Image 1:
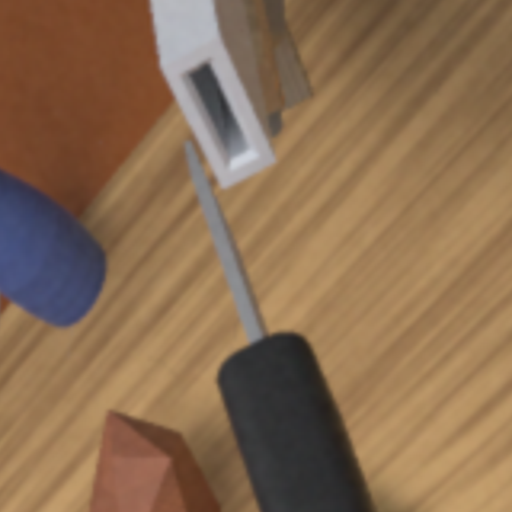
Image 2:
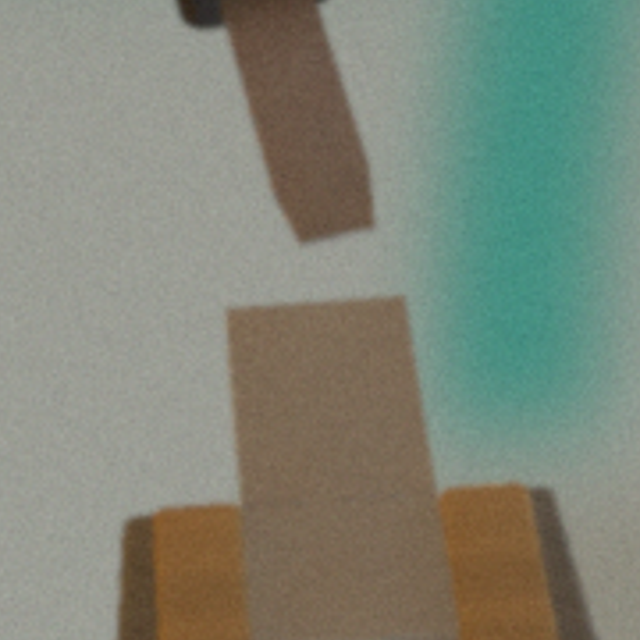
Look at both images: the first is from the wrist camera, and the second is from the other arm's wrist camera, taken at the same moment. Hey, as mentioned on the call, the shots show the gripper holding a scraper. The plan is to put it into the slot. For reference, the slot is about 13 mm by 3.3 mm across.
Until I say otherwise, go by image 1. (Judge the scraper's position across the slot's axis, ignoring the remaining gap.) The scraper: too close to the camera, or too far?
Too close

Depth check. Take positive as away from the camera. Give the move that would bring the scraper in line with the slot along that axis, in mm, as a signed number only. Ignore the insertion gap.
+3

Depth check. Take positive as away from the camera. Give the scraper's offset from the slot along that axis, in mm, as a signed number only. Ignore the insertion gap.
-3

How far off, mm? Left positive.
4 mm

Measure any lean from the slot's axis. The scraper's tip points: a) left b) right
a

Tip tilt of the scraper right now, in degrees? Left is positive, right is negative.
+8°

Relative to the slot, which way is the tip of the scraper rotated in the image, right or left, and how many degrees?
Left, 8 degrees

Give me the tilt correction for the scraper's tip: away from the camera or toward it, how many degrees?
Away from the camera, 6°

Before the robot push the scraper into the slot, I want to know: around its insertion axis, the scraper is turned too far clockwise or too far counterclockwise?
Too far clockwise
